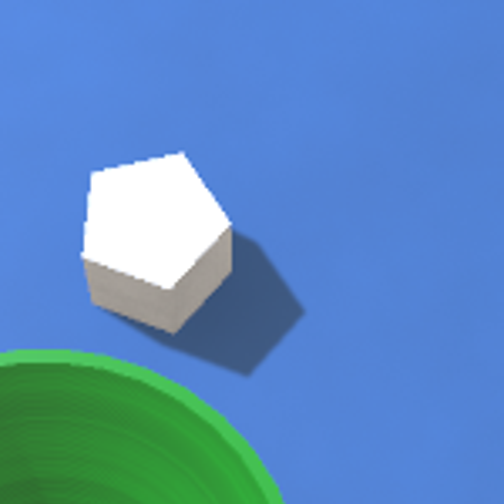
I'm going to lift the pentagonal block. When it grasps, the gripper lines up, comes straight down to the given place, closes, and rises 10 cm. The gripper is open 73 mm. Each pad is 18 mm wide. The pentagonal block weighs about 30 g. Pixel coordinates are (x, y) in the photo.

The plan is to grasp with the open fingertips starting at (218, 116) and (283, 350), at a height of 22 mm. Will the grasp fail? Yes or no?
Yes
